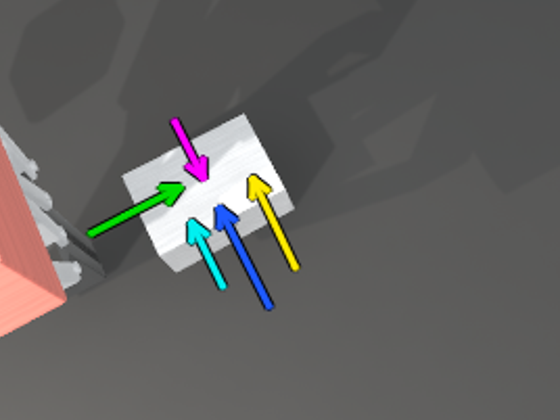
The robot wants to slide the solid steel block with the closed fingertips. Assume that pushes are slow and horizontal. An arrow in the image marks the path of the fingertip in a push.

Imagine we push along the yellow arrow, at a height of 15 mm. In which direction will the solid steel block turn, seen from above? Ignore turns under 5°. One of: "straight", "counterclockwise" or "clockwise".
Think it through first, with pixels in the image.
The push goes from (295, 267) to (252, 178).
In the image, it goes mostly up.
The center of mass is at (210, 192).
The push's line passes right of the center of mass.
Pushing up, right of the center of mass, turns it counterclockwise.
Answer: counterclockwise
